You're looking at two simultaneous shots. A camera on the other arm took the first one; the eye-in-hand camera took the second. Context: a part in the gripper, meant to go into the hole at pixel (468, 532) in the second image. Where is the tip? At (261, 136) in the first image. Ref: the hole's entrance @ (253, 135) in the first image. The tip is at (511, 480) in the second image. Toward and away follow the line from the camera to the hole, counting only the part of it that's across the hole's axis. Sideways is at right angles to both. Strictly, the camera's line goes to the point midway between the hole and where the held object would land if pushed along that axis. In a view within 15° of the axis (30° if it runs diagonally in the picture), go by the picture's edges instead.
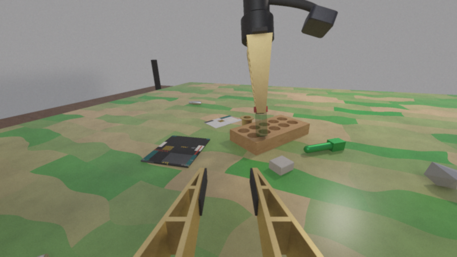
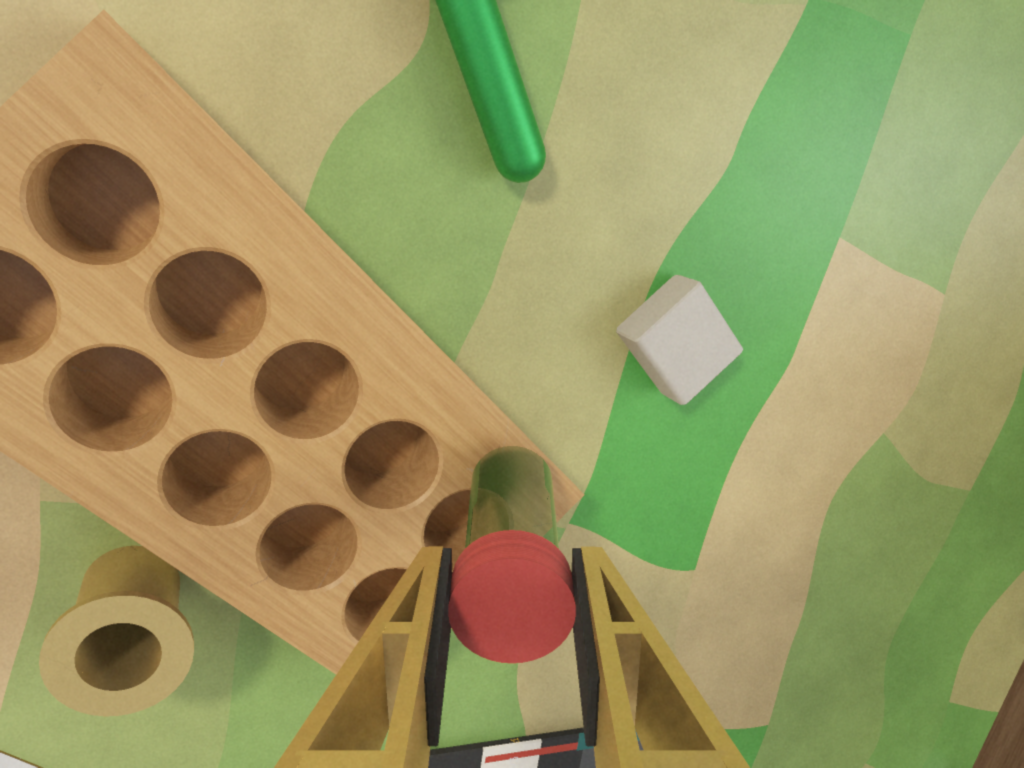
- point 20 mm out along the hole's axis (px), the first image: (253, 124)
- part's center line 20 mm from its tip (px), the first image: (261, 124)
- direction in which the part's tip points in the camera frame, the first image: [0.05, 1.00, 0.03]
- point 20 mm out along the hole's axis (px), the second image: (492, 571)
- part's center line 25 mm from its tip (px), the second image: (511, 534)
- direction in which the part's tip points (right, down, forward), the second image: [0.00, -0.37, 0.93]
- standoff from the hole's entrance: 3.3 mm
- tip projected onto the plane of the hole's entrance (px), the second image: (507, 474)
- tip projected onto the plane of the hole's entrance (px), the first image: (261, 137)
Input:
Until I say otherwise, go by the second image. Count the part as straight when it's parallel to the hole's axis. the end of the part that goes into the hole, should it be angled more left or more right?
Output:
left
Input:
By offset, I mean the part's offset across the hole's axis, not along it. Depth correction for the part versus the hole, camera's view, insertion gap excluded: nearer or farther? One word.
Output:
farther
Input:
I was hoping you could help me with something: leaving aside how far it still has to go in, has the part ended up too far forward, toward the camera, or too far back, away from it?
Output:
forward
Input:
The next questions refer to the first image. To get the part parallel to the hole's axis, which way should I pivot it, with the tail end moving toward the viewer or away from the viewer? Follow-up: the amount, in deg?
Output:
20° toward
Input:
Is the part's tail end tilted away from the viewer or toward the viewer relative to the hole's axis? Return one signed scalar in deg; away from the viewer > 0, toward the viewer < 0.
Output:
+20
